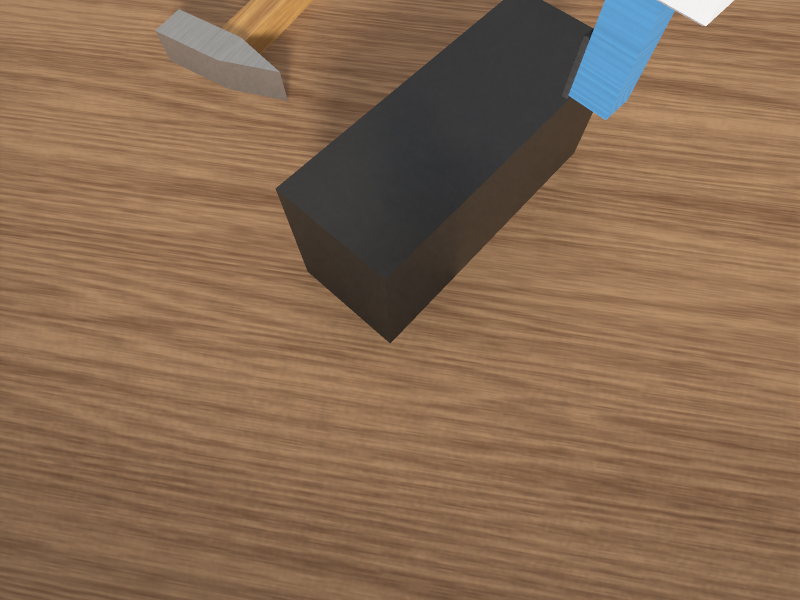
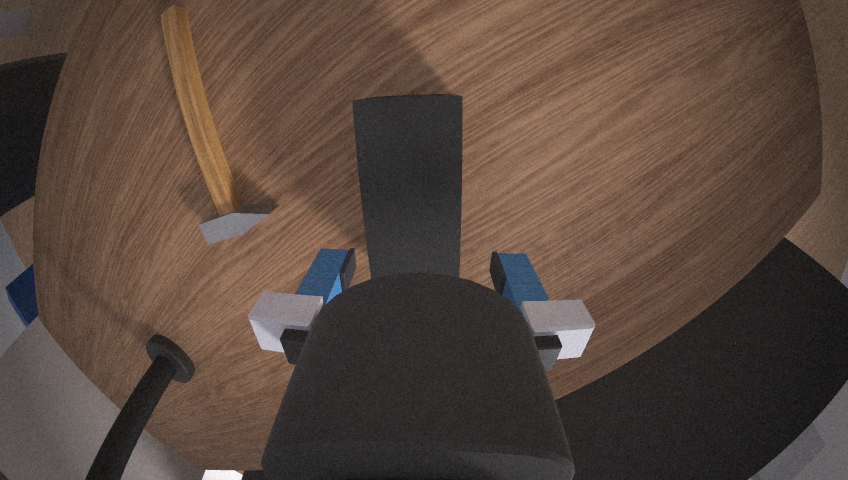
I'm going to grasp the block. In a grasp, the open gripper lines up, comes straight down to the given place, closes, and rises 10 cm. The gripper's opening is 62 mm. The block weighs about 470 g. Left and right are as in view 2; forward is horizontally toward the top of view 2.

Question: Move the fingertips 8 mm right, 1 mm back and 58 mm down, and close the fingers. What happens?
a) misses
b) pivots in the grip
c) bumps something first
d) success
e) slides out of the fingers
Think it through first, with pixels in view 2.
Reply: Open fingertips: [386, 211] and [485, 214]
Their height above the table: 44 mm
Way in: a finger hits the block at [381, 234].
Answer: c
